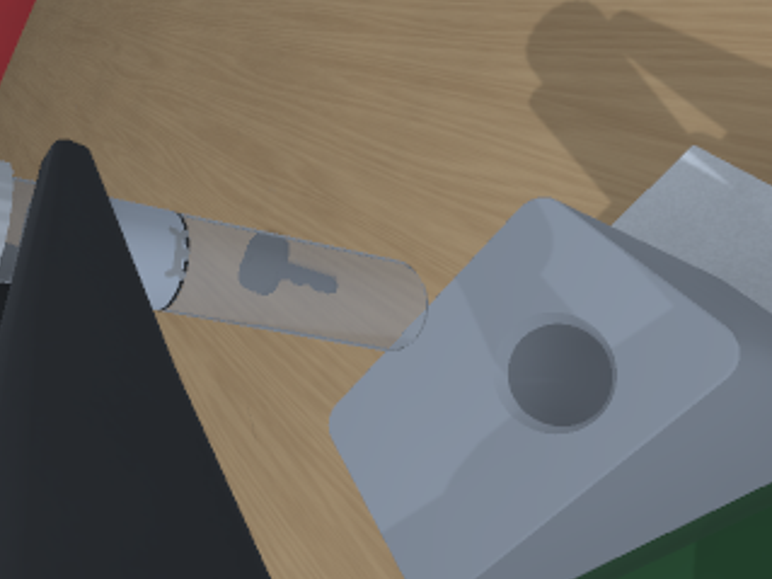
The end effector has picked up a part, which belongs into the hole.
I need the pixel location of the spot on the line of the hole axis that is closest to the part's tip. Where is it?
[399, 312]

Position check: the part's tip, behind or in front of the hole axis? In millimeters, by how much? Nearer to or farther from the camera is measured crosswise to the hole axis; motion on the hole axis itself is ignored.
1.1 mm behind

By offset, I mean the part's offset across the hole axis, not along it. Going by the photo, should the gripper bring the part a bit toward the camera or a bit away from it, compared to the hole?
A bit toward the camera, 1.1 mm.

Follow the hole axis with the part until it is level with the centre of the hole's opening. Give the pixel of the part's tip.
[544, 364]

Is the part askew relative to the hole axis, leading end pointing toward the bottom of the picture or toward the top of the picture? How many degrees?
8 deg up

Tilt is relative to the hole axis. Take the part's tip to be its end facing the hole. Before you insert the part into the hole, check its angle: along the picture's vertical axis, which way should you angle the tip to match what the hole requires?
Down

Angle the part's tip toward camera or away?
away

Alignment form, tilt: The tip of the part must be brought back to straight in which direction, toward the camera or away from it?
The tip must be brought back 2° away from the camera.

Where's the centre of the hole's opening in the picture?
[550, 371]

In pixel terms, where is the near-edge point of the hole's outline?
[602, 391]

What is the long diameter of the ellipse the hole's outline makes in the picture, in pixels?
105

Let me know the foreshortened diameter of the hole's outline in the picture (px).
101

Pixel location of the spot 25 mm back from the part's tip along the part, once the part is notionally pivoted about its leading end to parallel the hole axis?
[259, 253]

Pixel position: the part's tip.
[395, 306]
